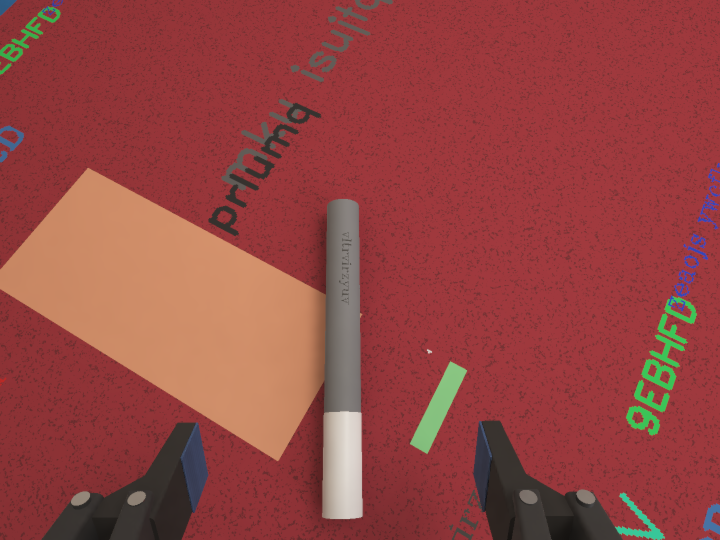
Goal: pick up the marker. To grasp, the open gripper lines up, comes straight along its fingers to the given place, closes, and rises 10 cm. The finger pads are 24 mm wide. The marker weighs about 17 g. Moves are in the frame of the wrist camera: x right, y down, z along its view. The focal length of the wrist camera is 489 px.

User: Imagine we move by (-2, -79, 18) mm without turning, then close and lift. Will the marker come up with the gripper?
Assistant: No

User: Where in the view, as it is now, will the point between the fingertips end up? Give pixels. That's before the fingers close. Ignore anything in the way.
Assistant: (335, 220)

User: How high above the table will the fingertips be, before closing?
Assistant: 62 mm
